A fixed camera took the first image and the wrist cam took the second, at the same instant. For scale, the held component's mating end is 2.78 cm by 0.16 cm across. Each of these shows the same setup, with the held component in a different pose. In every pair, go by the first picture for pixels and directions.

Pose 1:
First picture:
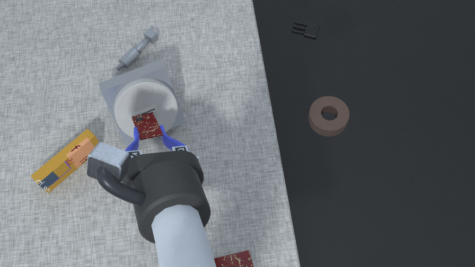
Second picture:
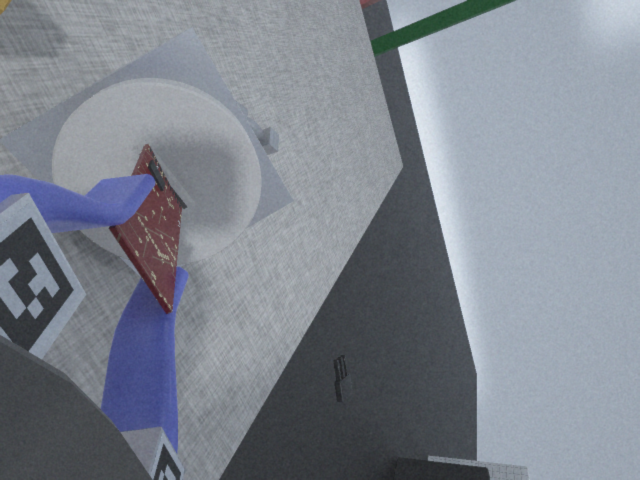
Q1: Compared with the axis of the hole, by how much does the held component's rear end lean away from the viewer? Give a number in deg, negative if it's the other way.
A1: 1
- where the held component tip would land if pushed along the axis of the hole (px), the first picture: (141, 111)
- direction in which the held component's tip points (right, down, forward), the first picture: [-0.33, -0.45, 0.83]

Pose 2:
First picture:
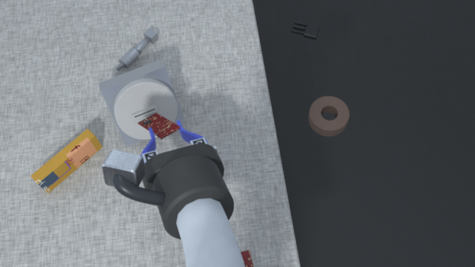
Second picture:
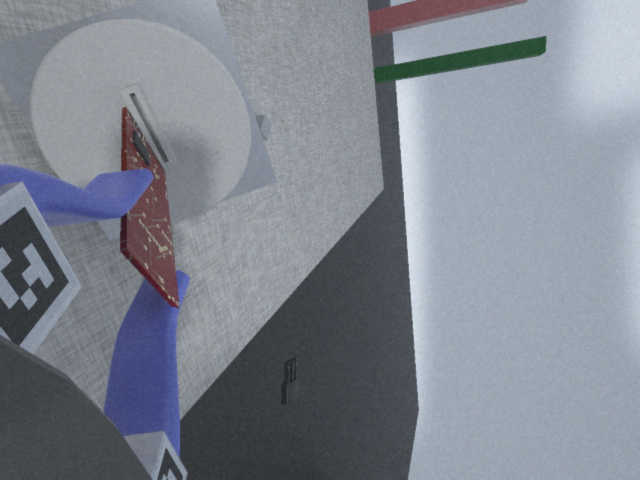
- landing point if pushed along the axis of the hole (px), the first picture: (144, 113)
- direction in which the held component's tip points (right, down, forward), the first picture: [-0.58, -0.29, 0.76]

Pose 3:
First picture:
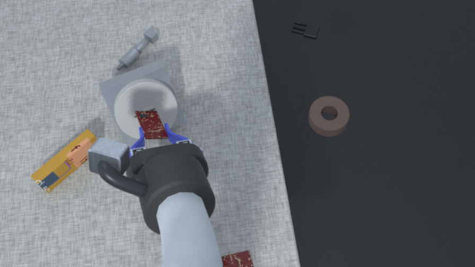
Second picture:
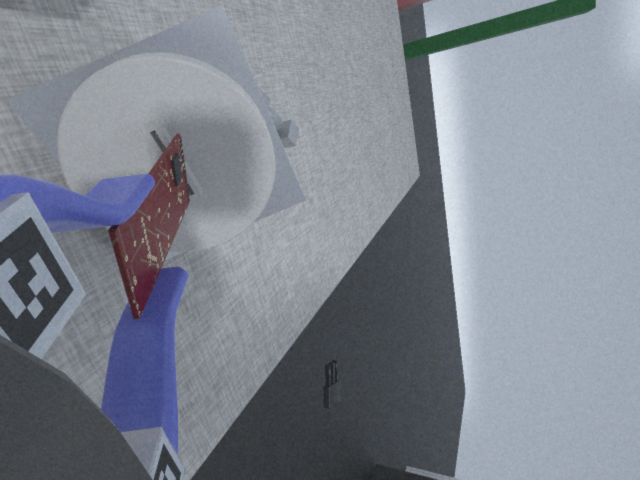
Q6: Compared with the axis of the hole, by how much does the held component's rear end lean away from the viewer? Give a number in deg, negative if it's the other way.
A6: 8
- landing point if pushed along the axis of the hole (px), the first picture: (145, 110)
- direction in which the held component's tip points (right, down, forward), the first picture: [-0.35, -0.54, 0.77]
